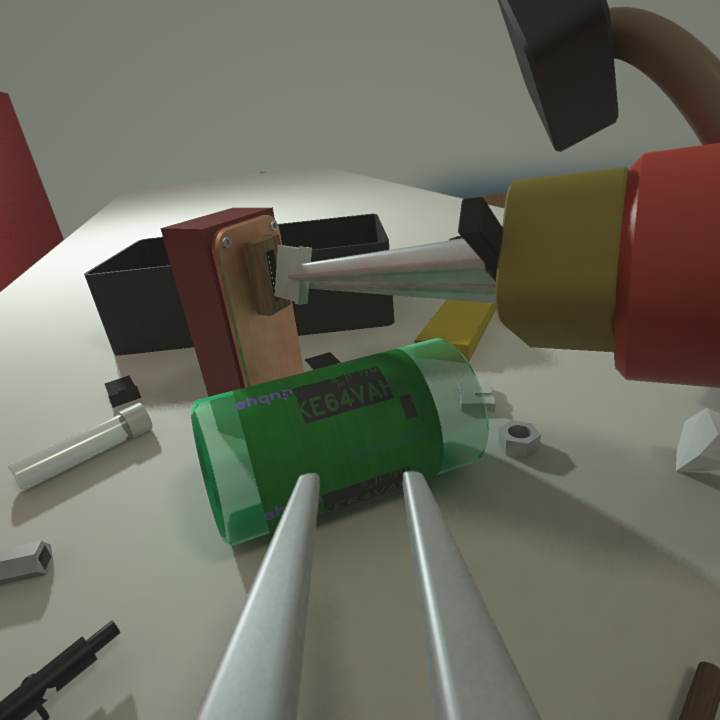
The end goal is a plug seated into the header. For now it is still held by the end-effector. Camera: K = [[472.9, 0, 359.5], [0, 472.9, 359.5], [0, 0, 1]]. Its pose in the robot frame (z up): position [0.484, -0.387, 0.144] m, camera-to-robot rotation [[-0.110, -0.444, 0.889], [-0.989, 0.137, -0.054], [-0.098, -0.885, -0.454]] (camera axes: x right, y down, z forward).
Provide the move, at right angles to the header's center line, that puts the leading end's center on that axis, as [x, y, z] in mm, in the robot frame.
[0.4, -0.3, -2.6]
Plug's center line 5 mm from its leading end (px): (287, 272)
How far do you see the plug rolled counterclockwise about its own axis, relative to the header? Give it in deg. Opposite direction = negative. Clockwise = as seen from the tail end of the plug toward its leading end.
-17
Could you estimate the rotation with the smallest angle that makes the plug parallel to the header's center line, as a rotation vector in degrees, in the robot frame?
[0, 0, 12]
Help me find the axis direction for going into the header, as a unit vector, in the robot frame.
[0.59, 0.81, 0.00]
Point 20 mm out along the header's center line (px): (309, 278)
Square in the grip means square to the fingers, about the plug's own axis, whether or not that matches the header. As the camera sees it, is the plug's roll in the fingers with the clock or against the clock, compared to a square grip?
against the clock
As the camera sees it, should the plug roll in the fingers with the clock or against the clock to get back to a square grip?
with the clock
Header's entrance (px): (274, 275)
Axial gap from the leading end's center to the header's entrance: 4.2 mm
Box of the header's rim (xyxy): [265, 248, 282, 301]
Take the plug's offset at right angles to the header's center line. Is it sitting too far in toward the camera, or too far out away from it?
Too far in toward the camera
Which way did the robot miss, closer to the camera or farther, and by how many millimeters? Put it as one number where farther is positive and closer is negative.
-1.3 mm
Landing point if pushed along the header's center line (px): (272, 270)
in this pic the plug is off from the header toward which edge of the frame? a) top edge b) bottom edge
a
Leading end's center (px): (280, 271)
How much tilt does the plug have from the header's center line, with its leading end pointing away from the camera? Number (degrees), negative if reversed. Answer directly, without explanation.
12
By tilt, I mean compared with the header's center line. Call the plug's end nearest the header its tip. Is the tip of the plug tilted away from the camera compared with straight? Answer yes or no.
yes
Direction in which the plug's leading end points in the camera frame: [-0.74, -0.24, 0.63]
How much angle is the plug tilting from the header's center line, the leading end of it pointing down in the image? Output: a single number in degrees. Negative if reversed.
-4
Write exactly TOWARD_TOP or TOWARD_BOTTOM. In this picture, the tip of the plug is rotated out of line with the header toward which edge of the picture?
TOWARD_TOP
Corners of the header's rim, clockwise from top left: (265, 252), (273, 248), (282, 297), (275, 301)
